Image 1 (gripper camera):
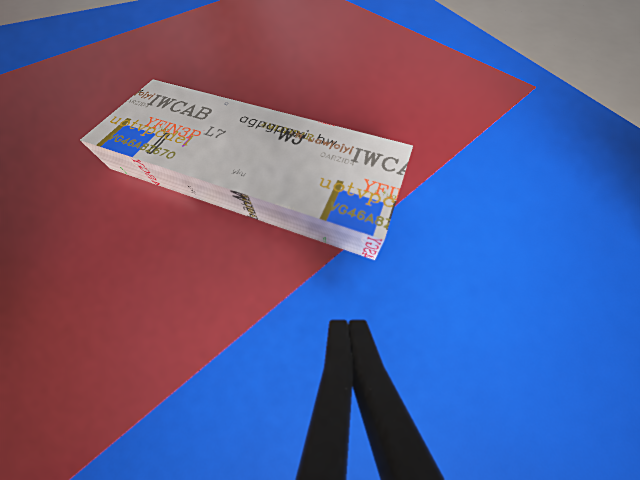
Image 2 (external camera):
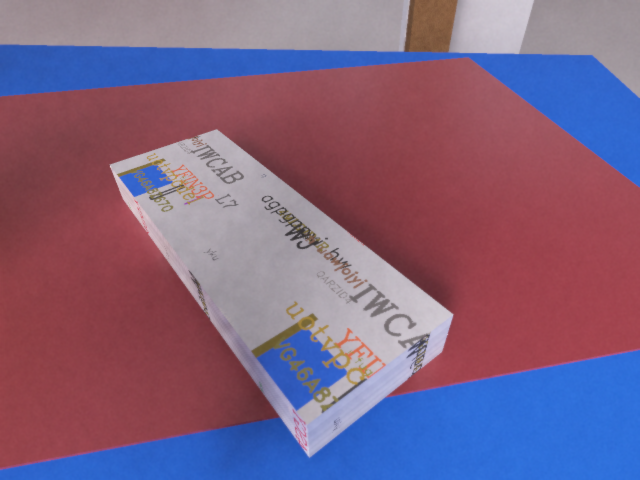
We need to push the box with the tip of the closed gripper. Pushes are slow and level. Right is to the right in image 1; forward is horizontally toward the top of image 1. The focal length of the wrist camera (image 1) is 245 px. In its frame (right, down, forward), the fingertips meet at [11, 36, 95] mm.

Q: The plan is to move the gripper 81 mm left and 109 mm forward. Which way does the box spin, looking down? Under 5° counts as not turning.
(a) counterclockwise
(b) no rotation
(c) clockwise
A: c
